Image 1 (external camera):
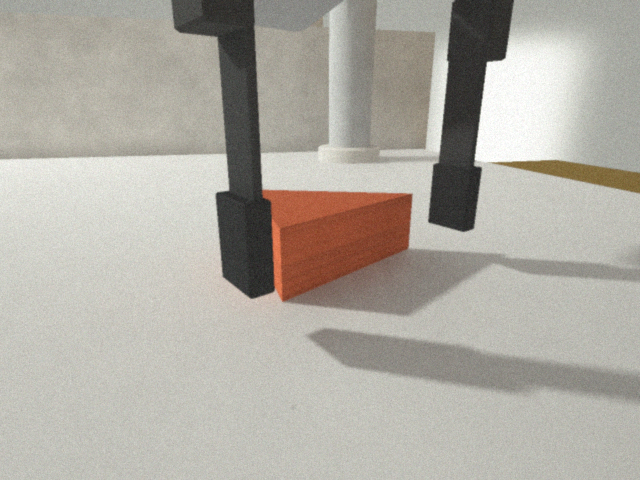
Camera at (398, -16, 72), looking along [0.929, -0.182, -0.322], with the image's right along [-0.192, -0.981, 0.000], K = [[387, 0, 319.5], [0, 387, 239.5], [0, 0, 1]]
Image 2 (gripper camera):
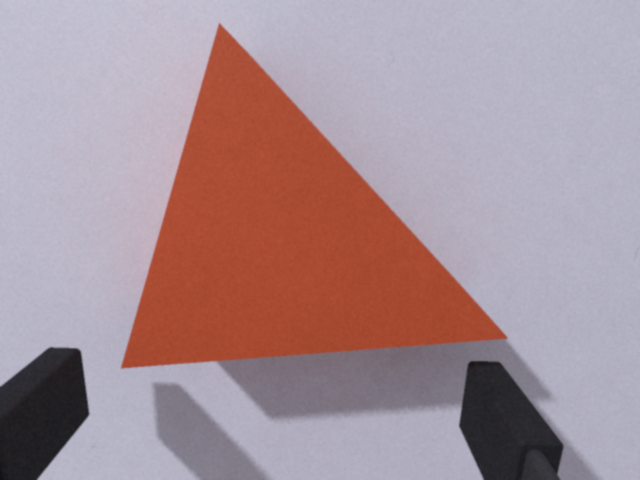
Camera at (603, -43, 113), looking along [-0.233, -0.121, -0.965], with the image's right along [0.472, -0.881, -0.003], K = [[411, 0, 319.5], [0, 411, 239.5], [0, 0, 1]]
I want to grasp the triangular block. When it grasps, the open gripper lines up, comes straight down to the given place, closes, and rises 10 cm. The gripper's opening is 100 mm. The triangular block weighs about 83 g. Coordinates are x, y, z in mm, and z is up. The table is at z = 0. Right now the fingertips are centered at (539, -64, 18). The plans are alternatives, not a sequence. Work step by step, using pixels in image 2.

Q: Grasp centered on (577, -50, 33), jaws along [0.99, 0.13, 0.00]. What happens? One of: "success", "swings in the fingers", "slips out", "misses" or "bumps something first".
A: Open fingertips: (217, 452) and (386, 8)
Their height above the table: 33 mm
Way in: clear.
Between the pads: nothing. They close 3 mm short of it.
Answer: misses

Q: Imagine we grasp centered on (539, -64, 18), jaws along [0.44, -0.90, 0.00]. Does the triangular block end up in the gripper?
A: Open fingertips: (86, 382) and (462, 394)
Their height above the table: 18 mm
Way in: clear.
Between the pads: nothing. They close 4 mm to the side of it.
Answer: No

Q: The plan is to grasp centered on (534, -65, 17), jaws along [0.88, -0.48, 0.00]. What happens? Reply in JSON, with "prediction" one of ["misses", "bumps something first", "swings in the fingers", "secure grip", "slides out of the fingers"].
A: Open fingertips: (129, 478) and (432, 306)
Their height above the table: 17 mm
Way in: a finger hits the triangular block at (497, 338).
Answer: {"prediction": "bumps something first"}
